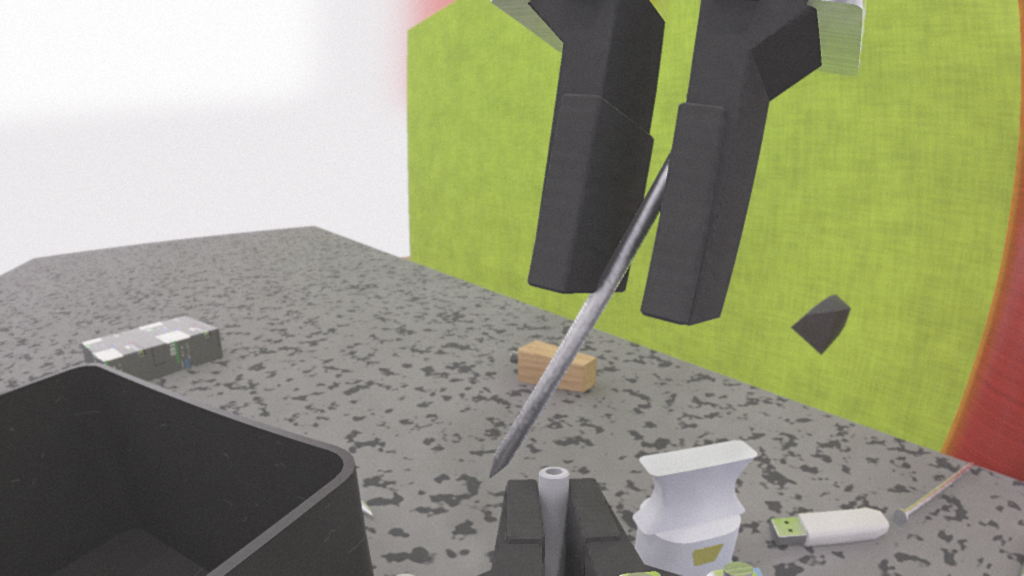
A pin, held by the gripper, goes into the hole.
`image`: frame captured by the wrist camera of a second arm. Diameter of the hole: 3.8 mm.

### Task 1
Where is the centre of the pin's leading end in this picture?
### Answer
(489, 477)
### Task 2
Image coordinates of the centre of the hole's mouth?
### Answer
(554, 471)
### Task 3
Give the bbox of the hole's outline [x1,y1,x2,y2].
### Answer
[545, 468, 562, 474]
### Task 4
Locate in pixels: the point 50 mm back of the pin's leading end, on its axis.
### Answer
(624, 254)
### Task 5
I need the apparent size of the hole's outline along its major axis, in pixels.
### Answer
18 px
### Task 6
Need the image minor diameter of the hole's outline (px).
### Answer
6 px
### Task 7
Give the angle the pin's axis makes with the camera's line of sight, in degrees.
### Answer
56°
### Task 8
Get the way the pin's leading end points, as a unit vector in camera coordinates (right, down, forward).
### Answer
[-0.46, 0.85, 0.27]
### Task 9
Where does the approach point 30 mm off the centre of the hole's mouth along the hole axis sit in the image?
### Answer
(556, 334)
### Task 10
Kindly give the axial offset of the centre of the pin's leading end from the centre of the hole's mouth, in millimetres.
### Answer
3.1 mm
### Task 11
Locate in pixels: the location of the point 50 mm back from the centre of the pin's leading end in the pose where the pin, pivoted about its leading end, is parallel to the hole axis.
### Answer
(489, 217)
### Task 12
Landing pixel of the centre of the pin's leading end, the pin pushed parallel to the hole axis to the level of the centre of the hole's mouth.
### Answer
(490, 491)
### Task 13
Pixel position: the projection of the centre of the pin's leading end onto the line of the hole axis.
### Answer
(554, 458)
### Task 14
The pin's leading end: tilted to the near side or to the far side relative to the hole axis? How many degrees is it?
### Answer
far side, 14°
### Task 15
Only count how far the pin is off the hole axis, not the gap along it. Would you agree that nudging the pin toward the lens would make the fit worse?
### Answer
Yes
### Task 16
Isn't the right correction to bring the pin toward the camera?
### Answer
No
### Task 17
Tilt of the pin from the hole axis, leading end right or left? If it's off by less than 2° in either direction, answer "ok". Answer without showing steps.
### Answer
left
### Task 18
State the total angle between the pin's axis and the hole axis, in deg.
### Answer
31°
